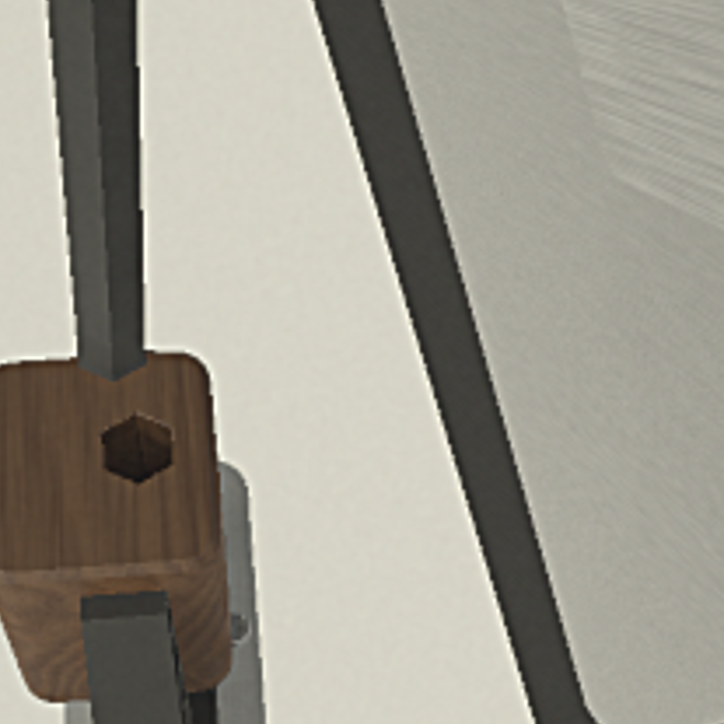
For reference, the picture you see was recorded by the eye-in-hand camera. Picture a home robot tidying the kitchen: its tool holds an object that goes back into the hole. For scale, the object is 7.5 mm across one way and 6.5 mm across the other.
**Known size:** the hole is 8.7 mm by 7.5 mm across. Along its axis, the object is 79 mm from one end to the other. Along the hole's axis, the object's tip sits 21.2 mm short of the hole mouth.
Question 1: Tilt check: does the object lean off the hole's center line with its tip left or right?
left

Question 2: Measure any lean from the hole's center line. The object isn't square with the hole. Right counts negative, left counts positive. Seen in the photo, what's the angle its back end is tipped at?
-4°

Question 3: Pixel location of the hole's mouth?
x=137, y=447

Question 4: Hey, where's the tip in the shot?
x=112, y=349

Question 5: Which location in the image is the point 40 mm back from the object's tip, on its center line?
x=97, y=87

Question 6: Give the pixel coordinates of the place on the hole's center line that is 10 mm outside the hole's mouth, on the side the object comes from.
x=129, y=403

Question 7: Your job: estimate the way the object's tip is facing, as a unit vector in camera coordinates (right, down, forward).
[-0.09, 0.47, 0.88]

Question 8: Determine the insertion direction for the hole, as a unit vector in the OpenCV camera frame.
[-0.03, 0.47, 0.88]

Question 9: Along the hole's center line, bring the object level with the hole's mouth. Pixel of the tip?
x=130, y=448

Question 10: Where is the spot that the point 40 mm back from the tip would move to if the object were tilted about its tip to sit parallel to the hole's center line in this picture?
x=64, y=89

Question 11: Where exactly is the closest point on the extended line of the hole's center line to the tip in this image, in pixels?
x=120, y=348
